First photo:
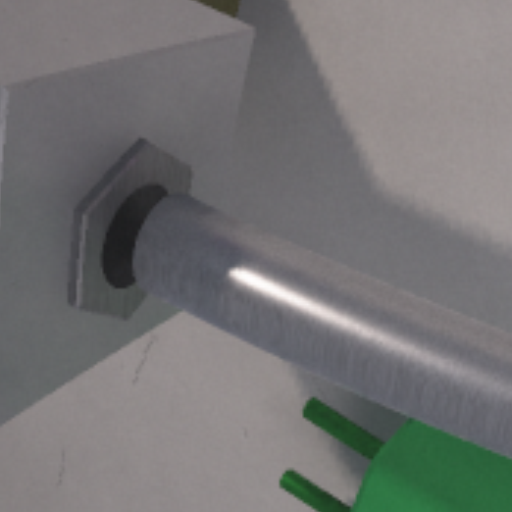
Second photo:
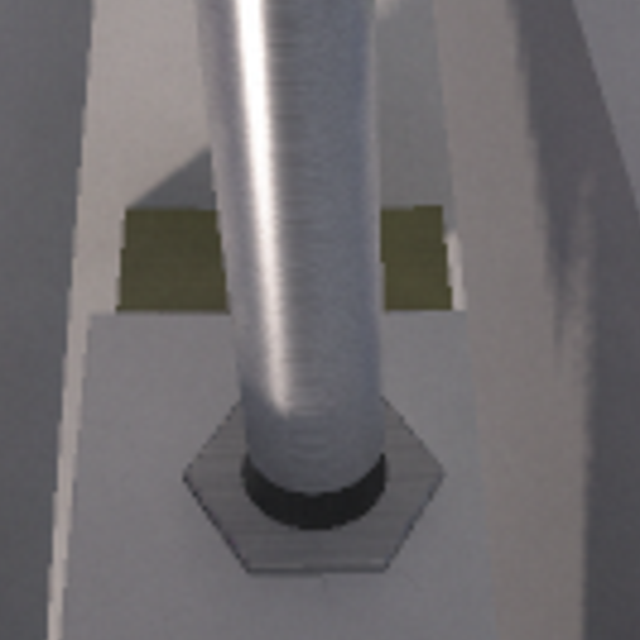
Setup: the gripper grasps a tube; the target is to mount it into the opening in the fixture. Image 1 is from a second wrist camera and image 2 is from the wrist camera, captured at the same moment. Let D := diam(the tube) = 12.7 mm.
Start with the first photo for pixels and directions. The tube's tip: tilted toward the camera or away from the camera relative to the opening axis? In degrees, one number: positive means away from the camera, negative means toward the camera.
2
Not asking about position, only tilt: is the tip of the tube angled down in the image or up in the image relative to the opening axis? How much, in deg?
2° down
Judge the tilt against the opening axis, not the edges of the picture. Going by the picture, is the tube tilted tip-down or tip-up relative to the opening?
tip-down
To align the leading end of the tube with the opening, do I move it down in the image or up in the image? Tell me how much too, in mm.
1.0 mm down
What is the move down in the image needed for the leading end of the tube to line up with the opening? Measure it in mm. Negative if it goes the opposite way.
1.0
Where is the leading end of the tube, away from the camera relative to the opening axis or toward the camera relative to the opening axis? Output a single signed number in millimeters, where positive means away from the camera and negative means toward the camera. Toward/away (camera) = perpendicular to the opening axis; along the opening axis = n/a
1.5
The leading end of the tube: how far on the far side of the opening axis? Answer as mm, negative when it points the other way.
1.5
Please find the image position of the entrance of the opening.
(137, 236)
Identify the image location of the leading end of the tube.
(165, 242)
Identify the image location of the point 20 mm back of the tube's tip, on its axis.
(298, 305)
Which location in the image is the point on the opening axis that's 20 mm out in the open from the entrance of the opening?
(266, 306)
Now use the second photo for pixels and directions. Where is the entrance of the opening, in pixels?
(314, 470)
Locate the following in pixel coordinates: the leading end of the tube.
(315, 437)
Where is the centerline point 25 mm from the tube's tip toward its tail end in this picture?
(303, 273)
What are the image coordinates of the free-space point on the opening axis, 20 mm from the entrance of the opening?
(317, 347)
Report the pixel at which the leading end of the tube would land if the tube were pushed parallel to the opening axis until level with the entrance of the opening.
(314, 455)
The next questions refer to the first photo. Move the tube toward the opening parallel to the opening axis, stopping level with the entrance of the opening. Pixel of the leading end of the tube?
(146, 232)
